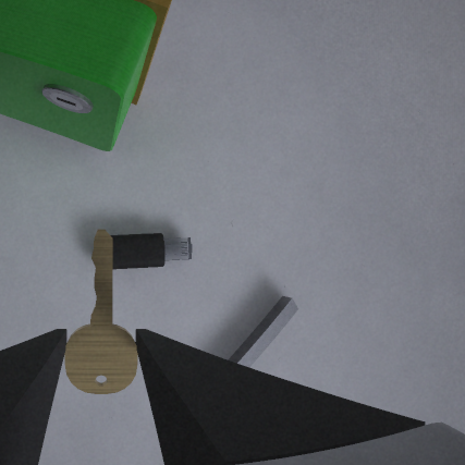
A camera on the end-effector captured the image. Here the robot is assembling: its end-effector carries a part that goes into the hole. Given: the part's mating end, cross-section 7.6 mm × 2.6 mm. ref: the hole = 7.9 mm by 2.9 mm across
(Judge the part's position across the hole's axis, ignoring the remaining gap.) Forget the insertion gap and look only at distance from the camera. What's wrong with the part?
Too close to the camera.
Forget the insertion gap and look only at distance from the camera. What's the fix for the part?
Move it away from the camera.
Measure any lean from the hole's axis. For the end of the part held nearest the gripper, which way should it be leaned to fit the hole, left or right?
left
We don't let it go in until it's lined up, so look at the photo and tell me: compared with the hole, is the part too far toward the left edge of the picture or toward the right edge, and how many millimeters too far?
Toward the right edge, 28 mm
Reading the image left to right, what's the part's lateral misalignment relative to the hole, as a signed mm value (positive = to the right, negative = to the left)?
+28 mm
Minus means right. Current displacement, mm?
-28 mm
